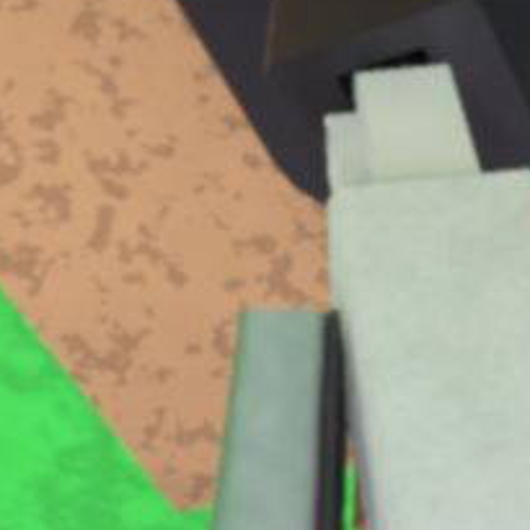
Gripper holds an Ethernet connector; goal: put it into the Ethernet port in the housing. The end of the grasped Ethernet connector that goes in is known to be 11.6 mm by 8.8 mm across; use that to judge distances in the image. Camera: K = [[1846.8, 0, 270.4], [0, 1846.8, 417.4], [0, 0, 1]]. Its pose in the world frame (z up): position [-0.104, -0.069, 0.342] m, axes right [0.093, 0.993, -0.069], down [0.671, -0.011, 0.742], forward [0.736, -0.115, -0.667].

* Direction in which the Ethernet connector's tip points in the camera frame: [-0.09, -0.68, 0.73]

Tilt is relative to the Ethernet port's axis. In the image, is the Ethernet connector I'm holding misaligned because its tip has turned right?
No

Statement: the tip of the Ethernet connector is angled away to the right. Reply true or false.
false
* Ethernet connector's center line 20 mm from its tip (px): (446, 310)

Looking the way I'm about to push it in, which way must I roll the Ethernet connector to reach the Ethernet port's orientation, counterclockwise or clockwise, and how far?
Counterclockwise, 22°.
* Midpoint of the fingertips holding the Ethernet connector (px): (478, 354)

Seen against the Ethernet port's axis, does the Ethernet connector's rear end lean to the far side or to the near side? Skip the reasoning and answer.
Near side
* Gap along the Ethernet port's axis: 1.1 mm

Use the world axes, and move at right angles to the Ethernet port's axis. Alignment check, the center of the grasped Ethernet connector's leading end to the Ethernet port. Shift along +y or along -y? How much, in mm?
0.6 mm +y
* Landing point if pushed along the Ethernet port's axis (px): (402, 125)

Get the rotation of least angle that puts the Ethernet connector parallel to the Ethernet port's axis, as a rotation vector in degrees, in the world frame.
[10, 4, 0]

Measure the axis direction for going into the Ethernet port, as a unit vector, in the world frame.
[0.00, 0.00, -1.00]
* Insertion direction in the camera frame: [0.07, -0.74, 0.67]
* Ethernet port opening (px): (410, 122)
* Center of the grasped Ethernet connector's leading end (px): (401, 135)
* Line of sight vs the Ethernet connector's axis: 36 degrees
